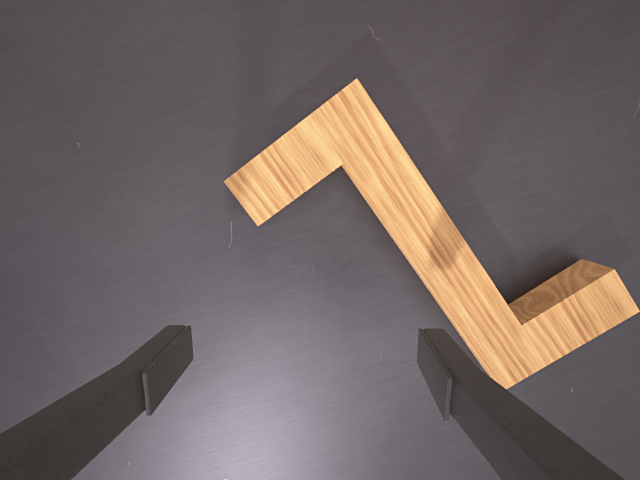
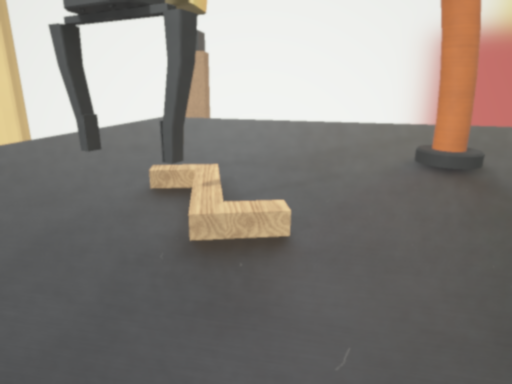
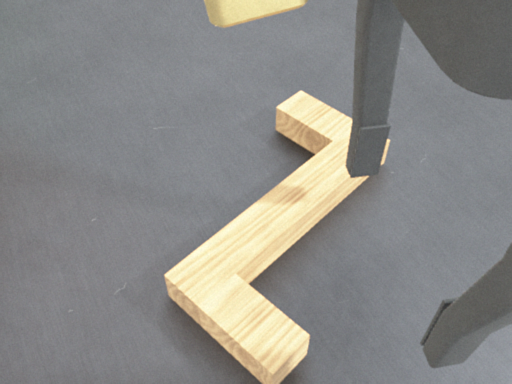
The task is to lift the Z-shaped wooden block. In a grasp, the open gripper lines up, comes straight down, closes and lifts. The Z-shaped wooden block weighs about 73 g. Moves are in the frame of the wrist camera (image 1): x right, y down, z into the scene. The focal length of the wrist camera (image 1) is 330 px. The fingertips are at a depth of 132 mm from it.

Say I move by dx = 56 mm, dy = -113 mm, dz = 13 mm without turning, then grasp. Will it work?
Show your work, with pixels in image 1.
Open fingertips: (330, 76) and (537, 74)
Their height above the table: 10 mm
Way in: clear.
The fingers overlap it by 9 mm from their tips.
They only catch its edge, so the first finger pushes it aside.
Answer: No

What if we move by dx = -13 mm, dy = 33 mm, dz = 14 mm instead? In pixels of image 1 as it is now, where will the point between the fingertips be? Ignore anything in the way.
(277, 409)

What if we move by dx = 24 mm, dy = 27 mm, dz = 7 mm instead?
(362, 402)
